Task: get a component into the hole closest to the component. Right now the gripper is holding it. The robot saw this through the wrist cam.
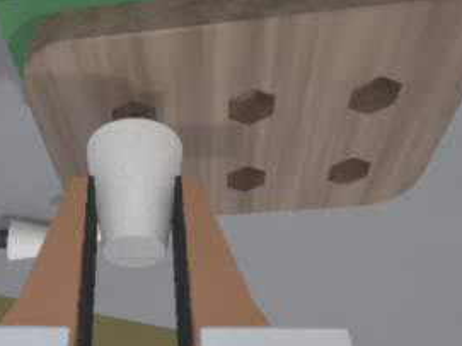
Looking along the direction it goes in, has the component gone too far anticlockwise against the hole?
No

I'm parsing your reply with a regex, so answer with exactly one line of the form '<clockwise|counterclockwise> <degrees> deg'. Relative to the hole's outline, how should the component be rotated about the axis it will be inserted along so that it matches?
counterclockwise 7 deg

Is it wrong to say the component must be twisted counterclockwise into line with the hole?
No
